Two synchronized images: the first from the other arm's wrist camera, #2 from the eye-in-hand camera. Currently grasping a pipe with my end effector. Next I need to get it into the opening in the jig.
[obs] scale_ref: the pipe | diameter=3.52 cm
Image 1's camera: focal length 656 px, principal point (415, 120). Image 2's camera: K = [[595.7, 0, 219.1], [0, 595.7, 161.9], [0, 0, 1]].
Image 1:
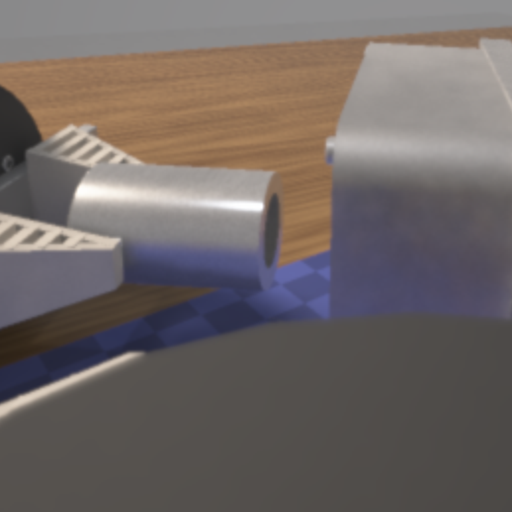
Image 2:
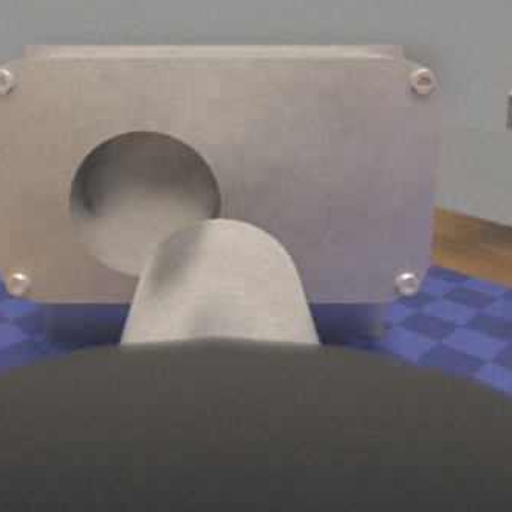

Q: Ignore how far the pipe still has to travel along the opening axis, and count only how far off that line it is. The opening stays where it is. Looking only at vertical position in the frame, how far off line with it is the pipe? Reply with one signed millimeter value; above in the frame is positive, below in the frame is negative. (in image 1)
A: -19.7 mm
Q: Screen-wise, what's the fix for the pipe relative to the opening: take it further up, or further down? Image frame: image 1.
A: Take it further up on the screen.
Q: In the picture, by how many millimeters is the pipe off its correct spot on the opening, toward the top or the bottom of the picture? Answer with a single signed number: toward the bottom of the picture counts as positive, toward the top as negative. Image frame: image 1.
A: +19.7 mm
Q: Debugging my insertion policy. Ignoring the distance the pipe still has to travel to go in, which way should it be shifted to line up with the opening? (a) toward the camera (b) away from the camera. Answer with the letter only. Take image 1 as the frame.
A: b
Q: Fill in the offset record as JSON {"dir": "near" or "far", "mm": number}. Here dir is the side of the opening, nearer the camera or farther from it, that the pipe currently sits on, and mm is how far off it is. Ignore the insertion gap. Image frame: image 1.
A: {"dir": "near", "mm": 11.6}
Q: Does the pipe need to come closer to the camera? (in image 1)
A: No.
